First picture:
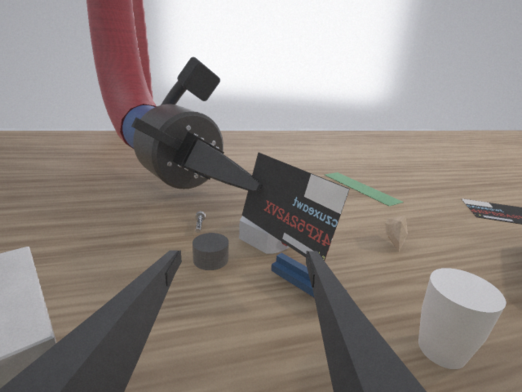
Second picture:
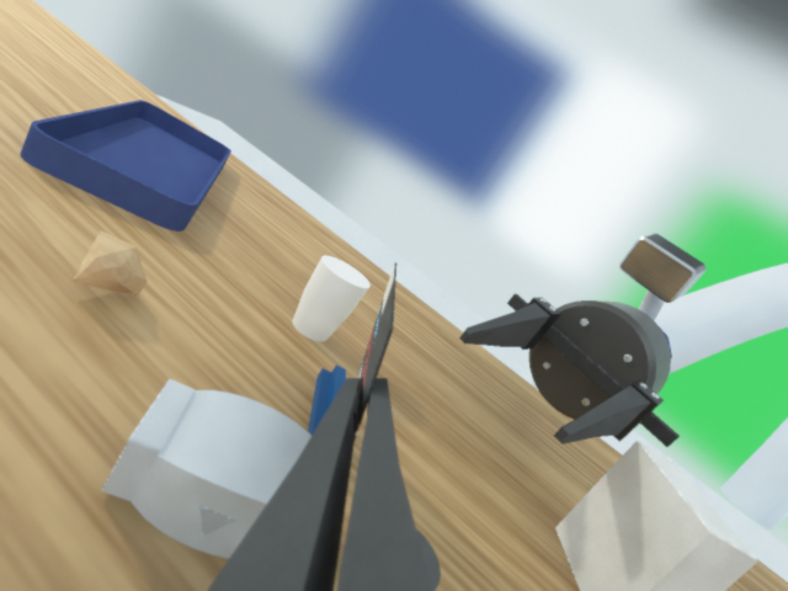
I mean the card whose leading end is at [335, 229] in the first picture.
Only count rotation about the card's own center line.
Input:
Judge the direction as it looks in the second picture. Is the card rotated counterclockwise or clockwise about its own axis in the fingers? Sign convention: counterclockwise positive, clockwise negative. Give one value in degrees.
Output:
-18

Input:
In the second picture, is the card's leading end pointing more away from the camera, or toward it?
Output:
Away

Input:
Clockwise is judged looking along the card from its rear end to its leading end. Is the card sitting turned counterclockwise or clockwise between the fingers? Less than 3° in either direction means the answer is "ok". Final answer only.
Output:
Clockwise
